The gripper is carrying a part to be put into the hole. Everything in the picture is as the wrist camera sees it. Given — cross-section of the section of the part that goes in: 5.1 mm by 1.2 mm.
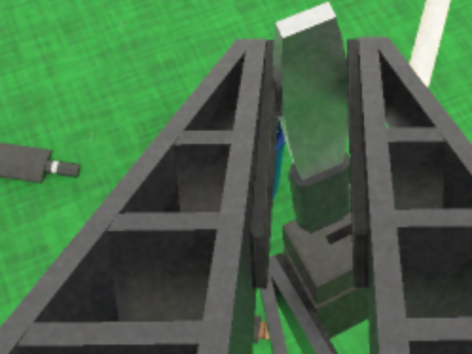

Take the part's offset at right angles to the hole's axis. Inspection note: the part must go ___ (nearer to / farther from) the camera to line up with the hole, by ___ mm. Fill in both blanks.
Farther from, 4.2 mm
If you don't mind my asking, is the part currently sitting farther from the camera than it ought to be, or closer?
closer
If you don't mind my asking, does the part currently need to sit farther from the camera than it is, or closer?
farther
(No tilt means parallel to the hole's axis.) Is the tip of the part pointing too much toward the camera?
No
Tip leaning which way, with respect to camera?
Away from the camera.
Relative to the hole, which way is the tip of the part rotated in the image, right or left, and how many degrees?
Right, 1.9 degrees
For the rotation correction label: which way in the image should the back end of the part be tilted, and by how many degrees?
Right, 1.9°
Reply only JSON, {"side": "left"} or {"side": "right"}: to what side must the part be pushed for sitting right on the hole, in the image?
{"side": "right"}
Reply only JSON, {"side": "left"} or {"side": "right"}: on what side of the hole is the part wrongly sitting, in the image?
{"side": "left"}
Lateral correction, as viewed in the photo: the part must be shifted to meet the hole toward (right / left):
Right
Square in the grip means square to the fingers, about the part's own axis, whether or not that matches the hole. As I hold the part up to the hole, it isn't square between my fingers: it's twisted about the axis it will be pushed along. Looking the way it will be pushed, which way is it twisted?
Counterclockwise
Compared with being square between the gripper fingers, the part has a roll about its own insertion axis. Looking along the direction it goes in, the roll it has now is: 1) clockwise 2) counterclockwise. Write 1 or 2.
2
